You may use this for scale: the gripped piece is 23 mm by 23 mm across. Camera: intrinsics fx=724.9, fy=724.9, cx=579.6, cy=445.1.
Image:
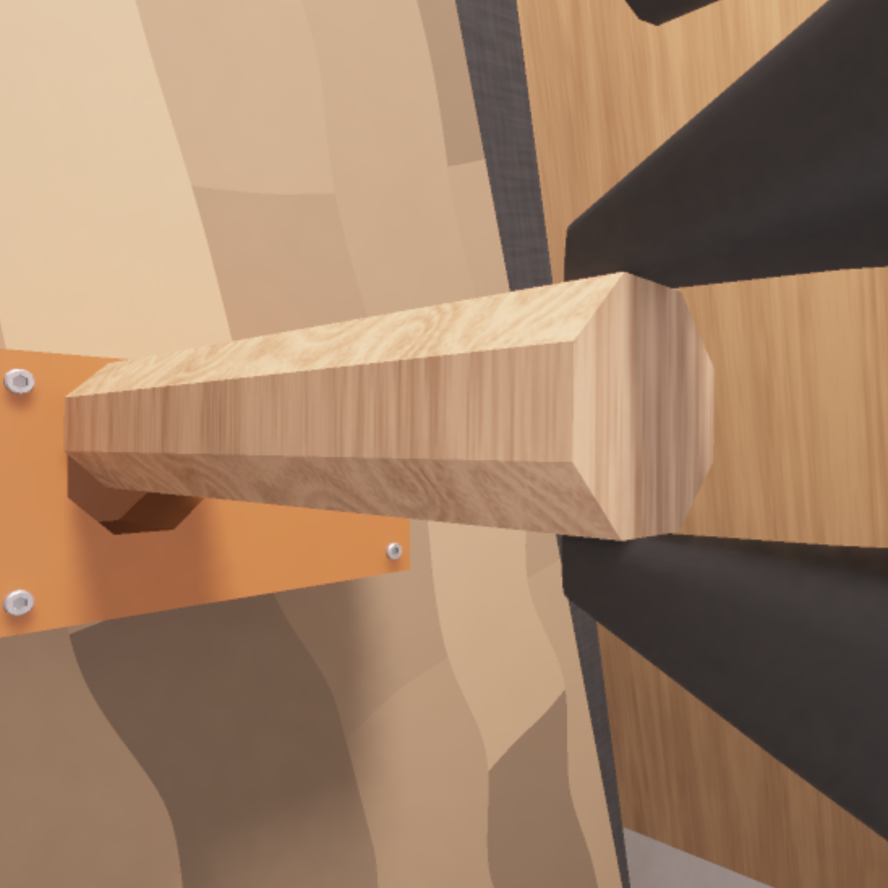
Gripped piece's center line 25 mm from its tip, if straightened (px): (194, 424)
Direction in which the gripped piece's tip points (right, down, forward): [-0.78, 0.00, 0.62]
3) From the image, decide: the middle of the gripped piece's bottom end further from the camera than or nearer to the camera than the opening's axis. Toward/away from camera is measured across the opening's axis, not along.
Nearer
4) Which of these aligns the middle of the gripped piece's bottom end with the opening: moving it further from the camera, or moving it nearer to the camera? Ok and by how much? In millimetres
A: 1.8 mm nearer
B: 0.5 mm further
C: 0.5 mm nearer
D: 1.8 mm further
D
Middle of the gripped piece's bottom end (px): (135, 426)
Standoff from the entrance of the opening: 0.2 mm
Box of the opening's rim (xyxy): [67, 399, 212, 534]
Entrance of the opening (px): (144, 466)
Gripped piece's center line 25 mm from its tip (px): (194, 424)
